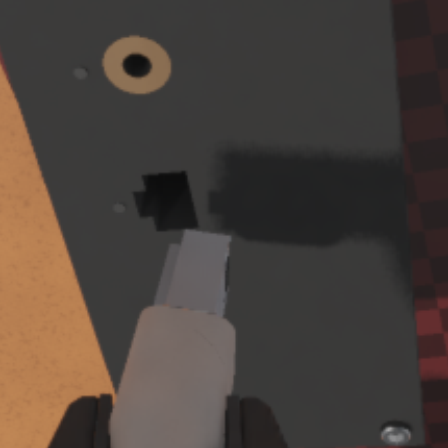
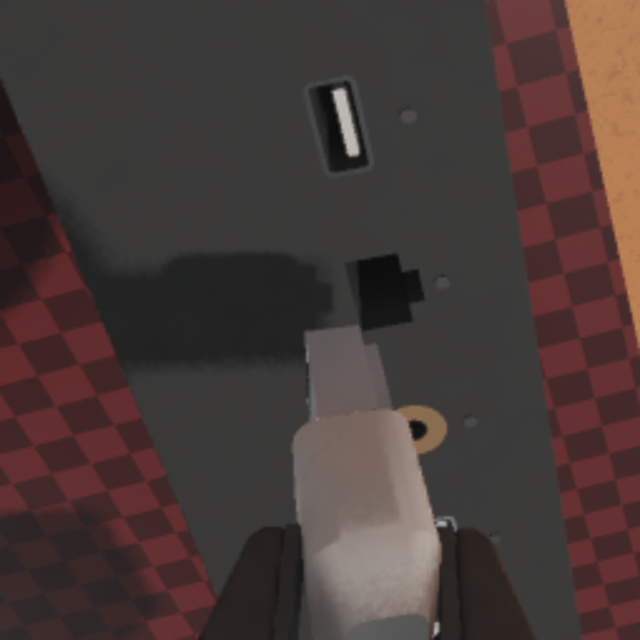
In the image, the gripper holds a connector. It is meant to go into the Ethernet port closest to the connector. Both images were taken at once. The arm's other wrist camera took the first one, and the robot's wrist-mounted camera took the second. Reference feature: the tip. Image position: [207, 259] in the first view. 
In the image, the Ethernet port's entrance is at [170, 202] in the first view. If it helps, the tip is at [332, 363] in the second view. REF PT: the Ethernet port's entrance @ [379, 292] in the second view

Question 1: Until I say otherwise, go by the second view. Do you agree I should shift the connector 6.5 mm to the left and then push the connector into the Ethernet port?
Not yet. That move goes the wrong way. Tilt the connector's tail end 7° to the left, pivoting on its tip. Turn it 11° anticlockwise, as seen from its tail end. Move the connector 6.5 mm to the right. Then push it straight in.
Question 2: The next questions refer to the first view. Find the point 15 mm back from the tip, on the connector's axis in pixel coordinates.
[188, 345]
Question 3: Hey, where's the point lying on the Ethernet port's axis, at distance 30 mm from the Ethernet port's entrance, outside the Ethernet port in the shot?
[149, 362]
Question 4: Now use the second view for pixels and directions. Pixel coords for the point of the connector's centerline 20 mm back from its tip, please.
[358, 499]
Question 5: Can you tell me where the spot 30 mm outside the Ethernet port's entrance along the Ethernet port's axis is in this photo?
[396, 482]
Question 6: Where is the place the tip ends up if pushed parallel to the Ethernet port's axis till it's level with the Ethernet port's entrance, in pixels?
[330, 296]
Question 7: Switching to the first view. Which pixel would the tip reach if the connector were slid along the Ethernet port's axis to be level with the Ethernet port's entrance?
[211, 202]
